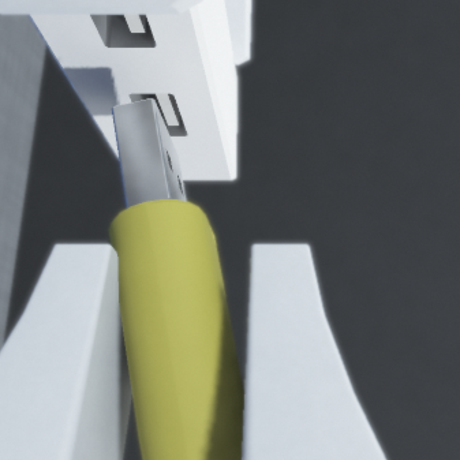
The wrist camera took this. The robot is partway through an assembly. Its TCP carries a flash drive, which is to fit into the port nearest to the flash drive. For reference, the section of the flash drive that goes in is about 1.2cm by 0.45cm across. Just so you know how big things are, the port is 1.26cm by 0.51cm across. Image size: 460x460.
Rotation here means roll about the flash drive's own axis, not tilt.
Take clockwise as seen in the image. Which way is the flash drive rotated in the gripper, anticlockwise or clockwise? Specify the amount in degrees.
4° anticlockwise

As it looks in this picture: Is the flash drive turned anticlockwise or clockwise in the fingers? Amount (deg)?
4° anticlockwise
